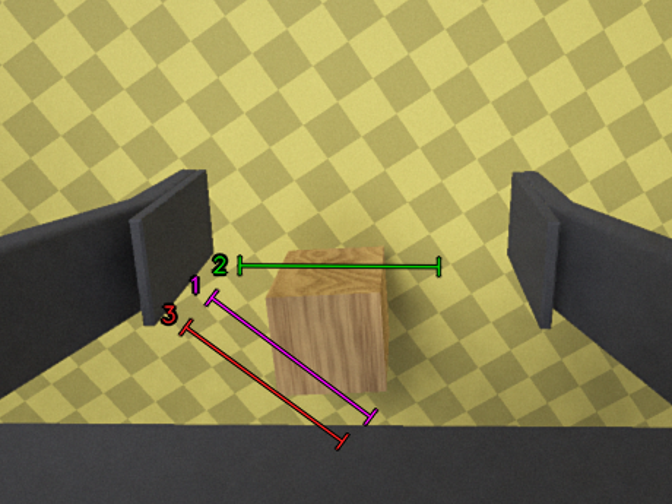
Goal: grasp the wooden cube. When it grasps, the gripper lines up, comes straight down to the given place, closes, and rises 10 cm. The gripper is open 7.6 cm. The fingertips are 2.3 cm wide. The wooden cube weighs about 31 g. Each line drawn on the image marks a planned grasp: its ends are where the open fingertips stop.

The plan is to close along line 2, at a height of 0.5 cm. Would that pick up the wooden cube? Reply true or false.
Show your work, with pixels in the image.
Open fingertips: (239, 265) and (438, 266)
Way in: clear.
The fingers overlap it by 3.2 cm from their tips.
Width at the pads: 3.7 cm
Once gripped, the pads press on it head-on.
Weight: about 31 g
Center of mass: (334, 316), 1.4 cm horizontally from the middle of where it's gripped
The pads can hold that.
Answer: true
